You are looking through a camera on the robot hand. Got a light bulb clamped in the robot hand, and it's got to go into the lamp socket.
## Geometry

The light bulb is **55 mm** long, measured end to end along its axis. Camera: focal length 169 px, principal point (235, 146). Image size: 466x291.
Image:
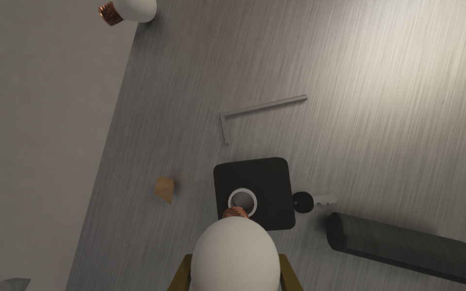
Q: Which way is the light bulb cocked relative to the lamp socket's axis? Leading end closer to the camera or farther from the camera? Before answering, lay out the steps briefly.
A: Leading end at (235, 218)
30 mm back along its center line: (235, 250)
If it were straight, that would be at (227, 244)
The difference has a component of 3.3 px farther from the camera
At about 2.26 px/mm, that's 3.3 / 2.26 = 1.5 mm
Its back end leans asin(1.5 / 30) = 3° that way, so its leading end points closer to the camera
Final answer: Closer
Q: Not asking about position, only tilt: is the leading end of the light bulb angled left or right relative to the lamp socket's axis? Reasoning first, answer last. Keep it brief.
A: Leading end at (235, 218)
30 mm back along its center line: (235, 250)
If it were straight, that would be at (227, 244)
The difference has a component of 10.0 px right
At about 2.28 px/mm, that's 10.0 / 2.28 = 4.4 mm
Its back end leans asin(4.4 / 30) = 8° that way, so its leading end points left
Final answer: Left
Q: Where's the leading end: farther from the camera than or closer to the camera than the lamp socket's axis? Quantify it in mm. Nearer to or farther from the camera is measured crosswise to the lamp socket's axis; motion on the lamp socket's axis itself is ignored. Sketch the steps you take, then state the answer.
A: Leading end at (235, 218), lamp socket at (242, 203)
Gap along the axis ≈ 24.2 mm
Pushed straight in, it lands at (239, 206)
Its miss has a component of 3.9 px farther from the camera
Scale that way ≈ 1.31 px/mm
Offset = 3.9 / 1.31 = 3.0 mm
Final answer: 3.0 mm farther
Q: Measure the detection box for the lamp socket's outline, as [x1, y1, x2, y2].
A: [230, 191, 254, 215]
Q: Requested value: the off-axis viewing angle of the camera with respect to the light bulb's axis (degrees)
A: 26
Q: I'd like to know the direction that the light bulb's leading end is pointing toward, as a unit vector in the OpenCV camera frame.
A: [0.00, -0.04, 1.00]
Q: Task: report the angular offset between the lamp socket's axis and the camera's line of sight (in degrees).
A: 17
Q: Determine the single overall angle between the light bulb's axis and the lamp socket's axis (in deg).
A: 9
